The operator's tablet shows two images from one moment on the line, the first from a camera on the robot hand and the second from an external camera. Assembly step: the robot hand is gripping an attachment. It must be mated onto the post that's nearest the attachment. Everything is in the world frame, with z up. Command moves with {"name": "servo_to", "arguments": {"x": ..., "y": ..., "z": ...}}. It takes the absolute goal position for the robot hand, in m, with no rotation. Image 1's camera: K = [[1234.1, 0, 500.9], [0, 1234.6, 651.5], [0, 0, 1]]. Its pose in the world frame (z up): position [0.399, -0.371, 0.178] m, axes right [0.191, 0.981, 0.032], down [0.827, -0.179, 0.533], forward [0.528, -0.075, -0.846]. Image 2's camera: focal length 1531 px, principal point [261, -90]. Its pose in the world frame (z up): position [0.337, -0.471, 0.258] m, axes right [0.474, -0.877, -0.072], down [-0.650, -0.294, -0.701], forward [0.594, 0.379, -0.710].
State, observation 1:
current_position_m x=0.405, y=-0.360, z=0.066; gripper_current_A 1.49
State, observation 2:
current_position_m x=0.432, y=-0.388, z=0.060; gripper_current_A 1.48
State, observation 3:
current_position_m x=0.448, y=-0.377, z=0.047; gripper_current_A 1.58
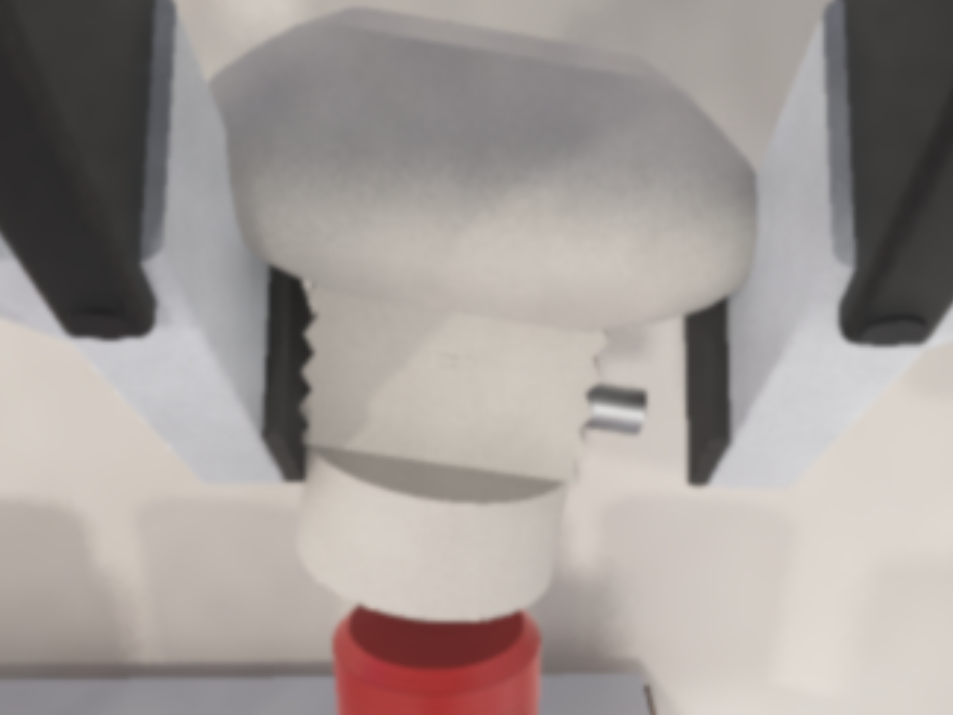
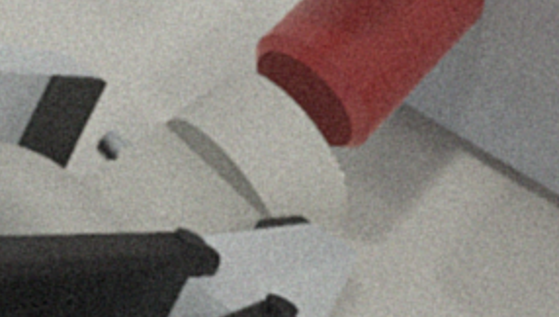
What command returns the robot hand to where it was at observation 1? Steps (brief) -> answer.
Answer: Now at x=0.448, y=-0.377, z=0.047
Move by x=-0.043, y=0.017, z=0.019
x: 0.448 - 0.043 = 0.405
y: -0.377 + 0.017 = -0.360
z: 0.047 + 0.019 = 0.066
So: {"name": "servo_to", "arguments": {"x": 0.405, "y": -0.360, "z": 0.066}}

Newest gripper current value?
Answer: 1.58 A

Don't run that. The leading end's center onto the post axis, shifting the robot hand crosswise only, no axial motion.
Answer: {"name": "servo_to", "arguments": {"x": 0.448, "y": -0.376, "z": 0.052}}
